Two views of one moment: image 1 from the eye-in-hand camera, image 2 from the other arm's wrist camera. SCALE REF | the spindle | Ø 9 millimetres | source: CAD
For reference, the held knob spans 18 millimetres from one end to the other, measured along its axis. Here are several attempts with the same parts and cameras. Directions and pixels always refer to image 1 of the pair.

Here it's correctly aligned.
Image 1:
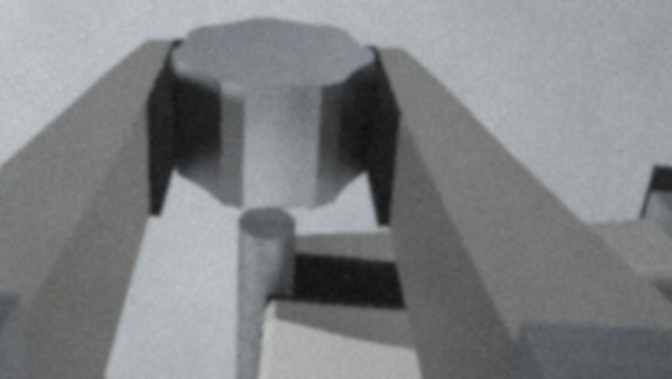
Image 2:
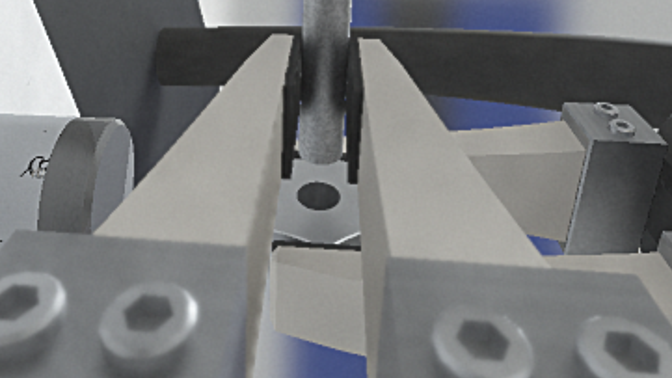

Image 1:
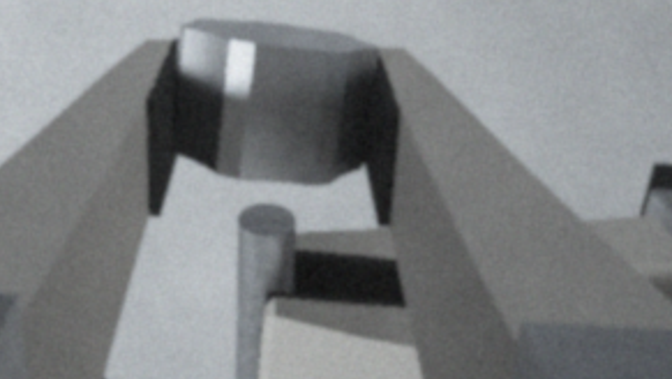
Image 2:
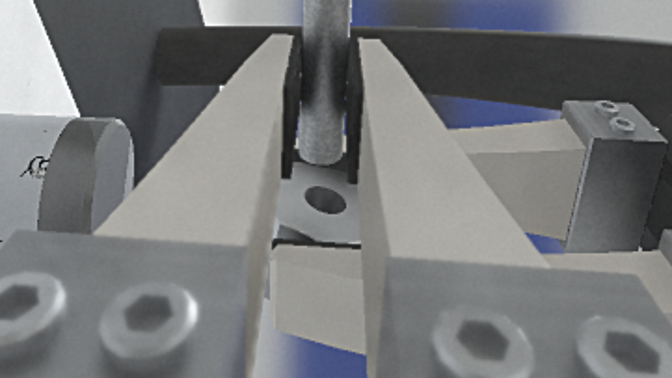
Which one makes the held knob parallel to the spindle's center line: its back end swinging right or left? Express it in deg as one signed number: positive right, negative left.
-4.7

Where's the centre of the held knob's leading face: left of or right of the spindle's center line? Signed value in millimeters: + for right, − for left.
-0.6

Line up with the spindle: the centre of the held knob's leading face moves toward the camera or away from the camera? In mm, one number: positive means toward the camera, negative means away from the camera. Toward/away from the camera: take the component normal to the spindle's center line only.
-1.5

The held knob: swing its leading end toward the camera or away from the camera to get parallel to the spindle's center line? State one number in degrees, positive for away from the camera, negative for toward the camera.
12.1
